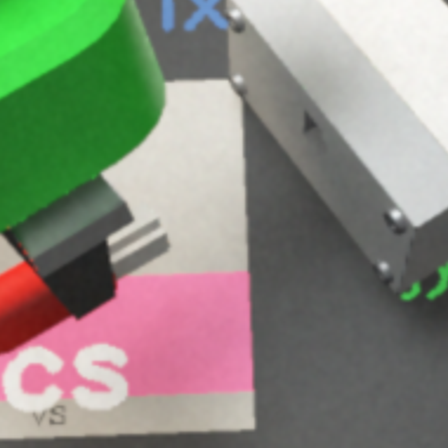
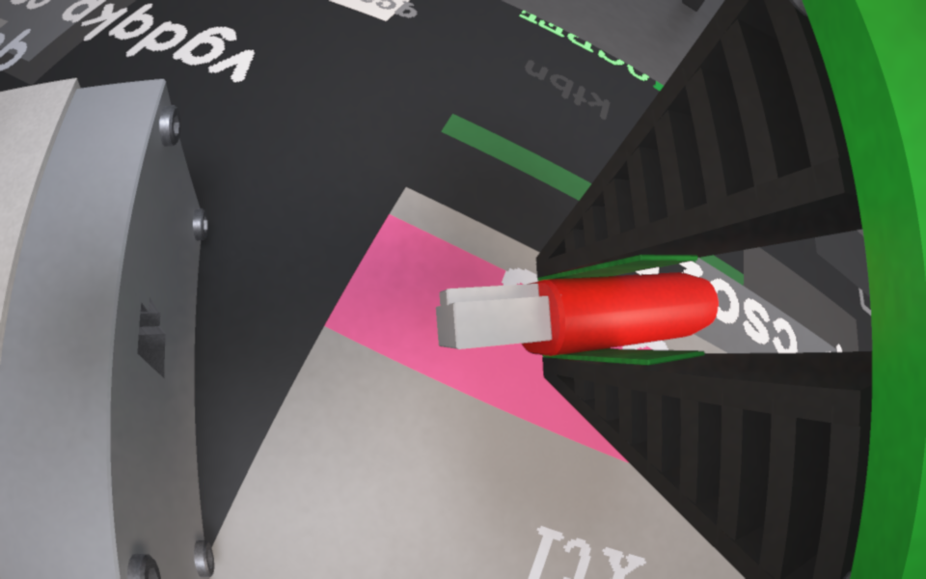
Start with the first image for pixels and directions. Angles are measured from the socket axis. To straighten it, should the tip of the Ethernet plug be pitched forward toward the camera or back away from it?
The tip should be pitched forward toward the camera.

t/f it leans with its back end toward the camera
true

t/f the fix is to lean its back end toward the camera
false
